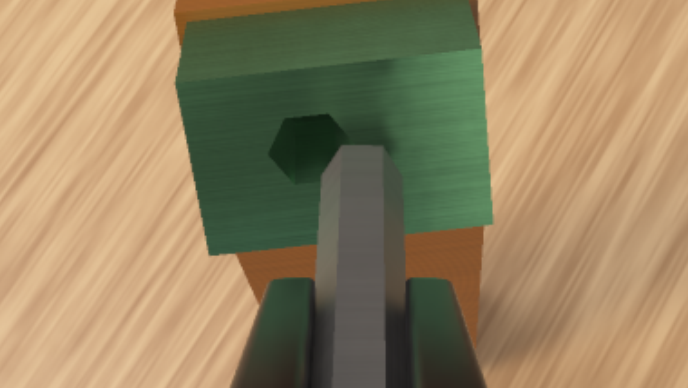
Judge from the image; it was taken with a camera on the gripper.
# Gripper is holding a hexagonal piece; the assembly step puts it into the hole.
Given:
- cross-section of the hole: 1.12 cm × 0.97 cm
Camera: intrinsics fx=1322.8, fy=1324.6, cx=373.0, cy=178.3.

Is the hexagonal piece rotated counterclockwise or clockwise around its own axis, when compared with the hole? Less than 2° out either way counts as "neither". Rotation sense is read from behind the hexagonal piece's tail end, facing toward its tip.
Clockwise

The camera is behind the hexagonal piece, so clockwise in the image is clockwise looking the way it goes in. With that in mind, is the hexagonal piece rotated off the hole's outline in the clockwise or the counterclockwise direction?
It's rotated off in the clockwise direction.

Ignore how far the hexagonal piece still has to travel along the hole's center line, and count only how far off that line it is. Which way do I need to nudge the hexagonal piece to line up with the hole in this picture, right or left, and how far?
Left, 6.3 mm

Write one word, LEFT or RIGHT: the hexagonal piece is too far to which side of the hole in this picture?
RIGHT

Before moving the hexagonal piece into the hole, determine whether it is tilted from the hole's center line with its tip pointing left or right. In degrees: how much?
3° right

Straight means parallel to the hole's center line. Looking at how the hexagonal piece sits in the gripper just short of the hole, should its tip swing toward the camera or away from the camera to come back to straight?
Its tip should swing 2° away from the camera.

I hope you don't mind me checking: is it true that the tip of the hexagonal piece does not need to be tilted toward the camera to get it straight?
Yes

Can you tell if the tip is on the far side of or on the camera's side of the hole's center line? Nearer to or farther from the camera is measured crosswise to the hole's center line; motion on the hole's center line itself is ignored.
Far side

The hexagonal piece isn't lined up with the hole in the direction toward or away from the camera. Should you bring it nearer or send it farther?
Nearer

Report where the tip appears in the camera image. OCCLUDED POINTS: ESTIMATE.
(362, 173)

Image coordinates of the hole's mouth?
(311, 149)

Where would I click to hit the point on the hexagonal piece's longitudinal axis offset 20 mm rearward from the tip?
(360, 266)

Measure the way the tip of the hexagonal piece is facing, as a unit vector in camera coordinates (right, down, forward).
[0.00, -0.53, 0.85]

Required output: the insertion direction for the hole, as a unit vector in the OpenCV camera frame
[-0.05, -0.50, 0.86]

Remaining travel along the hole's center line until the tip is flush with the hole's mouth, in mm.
3.0 mm

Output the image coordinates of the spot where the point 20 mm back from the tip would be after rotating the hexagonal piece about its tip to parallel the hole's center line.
(368, 261)

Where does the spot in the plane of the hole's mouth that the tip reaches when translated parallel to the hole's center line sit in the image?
(361, 161)
